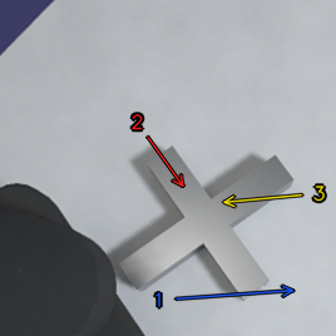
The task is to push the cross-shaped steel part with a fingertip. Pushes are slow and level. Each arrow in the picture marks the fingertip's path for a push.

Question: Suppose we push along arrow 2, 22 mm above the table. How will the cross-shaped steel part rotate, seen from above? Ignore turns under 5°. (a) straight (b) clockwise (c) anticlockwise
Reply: a
